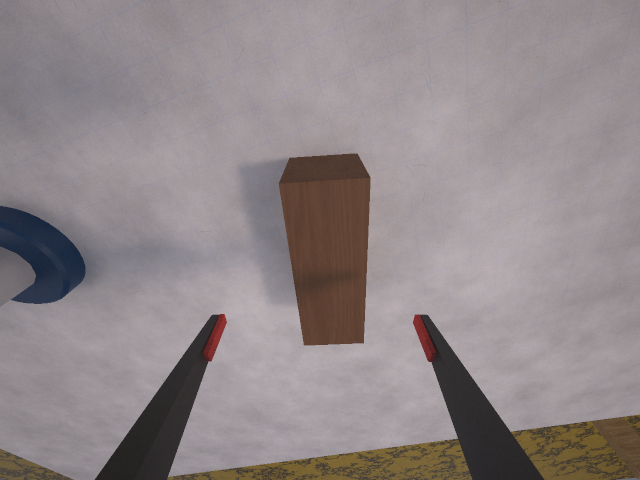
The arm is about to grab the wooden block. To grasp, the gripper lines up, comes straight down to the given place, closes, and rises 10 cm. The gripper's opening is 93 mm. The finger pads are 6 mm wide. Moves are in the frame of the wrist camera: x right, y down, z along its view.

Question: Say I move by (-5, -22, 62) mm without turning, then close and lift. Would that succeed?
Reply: Yes.

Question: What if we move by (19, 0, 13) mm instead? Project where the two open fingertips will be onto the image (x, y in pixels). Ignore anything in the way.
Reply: (270, 310) and (440, 310)

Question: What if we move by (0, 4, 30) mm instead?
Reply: (244, 309) and (395, 310)

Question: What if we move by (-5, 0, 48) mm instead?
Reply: (244, 296) and (379, 296)

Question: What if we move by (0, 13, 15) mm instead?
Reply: (235, 333) and (403, 333)

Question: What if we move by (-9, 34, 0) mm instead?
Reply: (208, 386) and (395, 386)

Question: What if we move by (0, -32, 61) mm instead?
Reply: (257, 249) and (382, 249)

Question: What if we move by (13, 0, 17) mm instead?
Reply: (259, 308) and (424, 308)

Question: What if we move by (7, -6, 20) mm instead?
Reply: (250, 296) and (412, 296)
